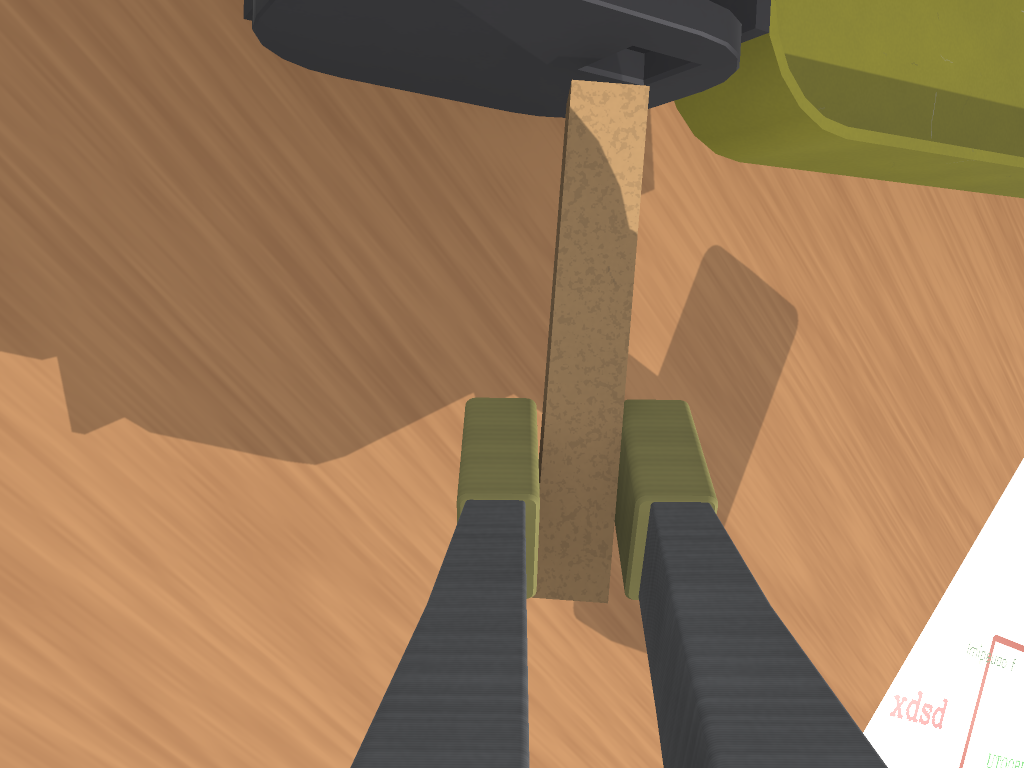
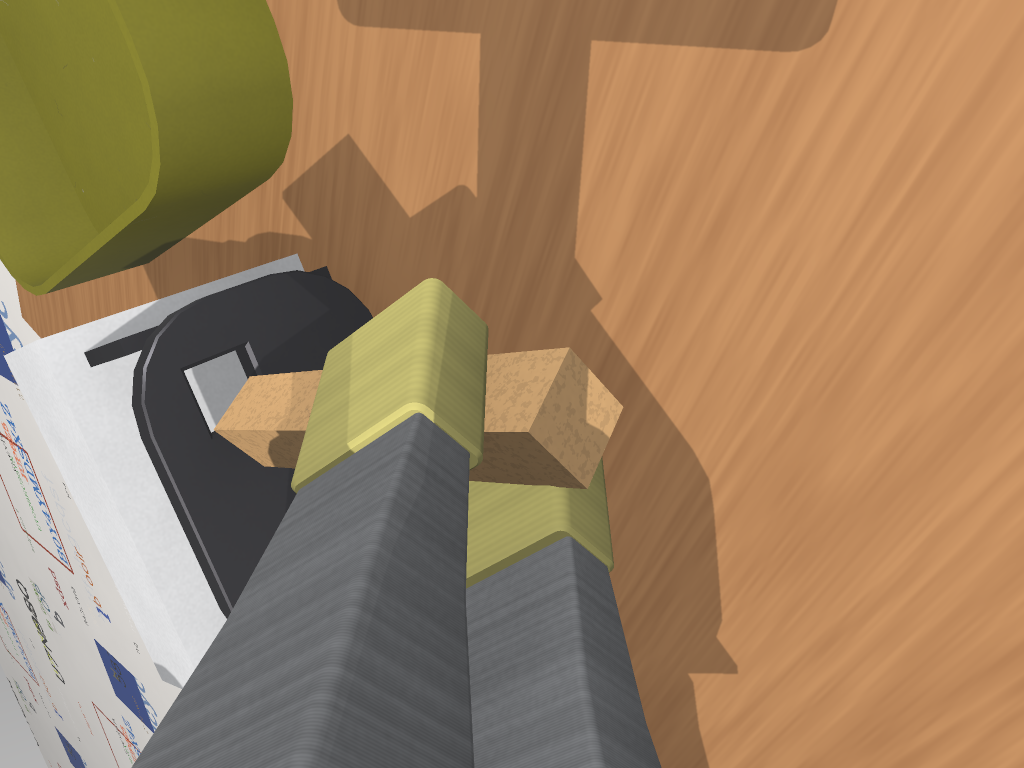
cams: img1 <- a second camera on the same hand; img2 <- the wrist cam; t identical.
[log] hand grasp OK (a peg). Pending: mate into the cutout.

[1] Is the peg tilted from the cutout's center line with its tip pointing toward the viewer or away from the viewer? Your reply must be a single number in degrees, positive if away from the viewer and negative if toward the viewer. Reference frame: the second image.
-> -0.4
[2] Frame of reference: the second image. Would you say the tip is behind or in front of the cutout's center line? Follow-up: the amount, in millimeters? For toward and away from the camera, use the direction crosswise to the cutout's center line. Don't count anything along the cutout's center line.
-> behind, 1 mm
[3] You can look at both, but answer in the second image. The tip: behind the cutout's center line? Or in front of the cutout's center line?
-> behind
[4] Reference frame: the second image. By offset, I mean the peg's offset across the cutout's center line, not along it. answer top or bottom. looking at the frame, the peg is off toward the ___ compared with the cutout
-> bottom
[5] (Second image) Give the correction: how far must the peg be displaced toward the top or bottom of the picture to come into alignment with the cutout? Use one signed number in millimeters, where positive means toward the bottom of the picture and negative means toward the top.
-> -6 mm
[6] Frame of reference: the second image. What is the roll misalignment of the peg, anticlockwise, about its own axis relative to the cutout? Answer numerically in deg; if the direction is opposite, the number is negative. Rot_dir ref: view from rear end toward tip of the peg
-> 31.3
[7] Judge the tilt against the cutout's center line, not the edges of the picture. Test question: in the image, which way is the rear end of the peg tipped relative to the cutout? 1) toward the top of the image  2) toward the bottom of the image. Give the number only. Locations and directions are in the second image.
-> 2
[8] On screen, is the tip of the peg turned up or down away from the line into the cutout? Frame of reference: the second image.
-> up
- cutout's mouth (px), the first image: x=638, y=67
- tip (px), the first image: x=606, y=95
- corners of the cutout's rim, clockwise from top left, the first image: x=583, y=69, x=633, y=47, x=695, y=65, x=643, y=84
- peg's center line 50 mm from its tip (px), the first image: x=580, y=423
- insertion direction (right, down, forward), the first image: [0.04, -1.00, -0.06]
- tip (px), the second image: x=257, y=421
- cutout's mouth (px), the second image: x=230, y=389
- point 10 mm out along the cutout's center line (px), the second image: x=256, y=384
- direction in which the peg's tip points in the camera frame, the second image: [-0.69, 0.03, 0.72]
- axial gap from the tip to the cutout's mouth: 6 mm
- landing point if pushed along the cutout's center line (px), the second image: x=242, y=423
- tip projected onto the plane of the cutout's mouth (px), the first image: x=607, y=58
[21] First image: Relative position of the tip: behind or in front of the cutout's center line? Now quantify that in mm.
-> in front, 4 mm
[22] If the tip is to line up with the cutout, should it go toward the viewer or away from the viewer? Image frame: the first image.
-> away
